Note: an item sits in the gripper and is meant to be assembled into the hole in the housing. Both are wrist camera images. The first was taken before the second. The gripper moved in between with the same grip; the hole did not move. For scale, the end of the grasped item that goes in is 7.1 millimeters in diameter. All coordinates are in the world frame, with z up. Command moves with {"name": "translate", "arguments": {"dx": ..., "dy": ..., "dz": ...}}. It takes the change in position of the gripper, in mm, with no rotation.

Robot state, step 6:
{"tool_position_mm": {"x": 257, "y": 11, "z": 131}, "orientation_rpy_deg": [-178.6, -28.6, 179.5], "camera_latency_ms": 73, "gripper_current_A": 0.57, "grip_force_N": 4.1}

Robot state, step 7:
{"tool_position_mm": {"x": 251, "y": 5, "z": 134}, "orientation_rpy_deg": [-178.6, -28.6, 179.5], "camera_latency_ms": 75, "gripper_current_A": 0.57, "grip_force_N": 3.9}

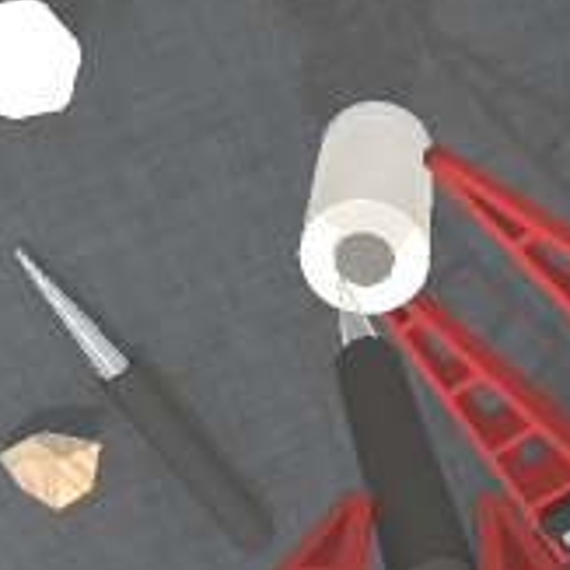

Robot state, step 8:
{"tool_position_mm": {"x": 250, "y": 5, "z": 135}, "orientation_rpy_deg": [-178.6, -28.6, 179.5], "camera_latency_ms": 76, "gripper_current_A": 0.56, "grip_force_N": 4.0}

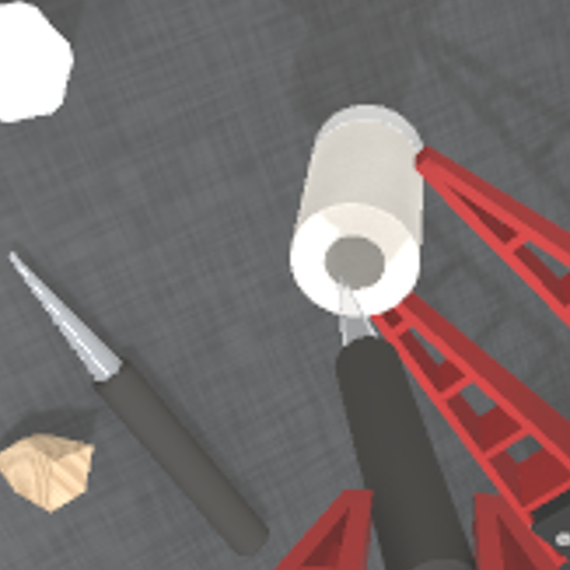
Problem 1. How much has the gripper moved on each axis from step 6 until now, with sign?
{"x": -7, "y": -6, "z": 4}
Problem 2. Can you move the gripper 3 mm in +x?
{"name": "translate", "arguments": {"dx": 3, "dy": 0, "dz": 0}}
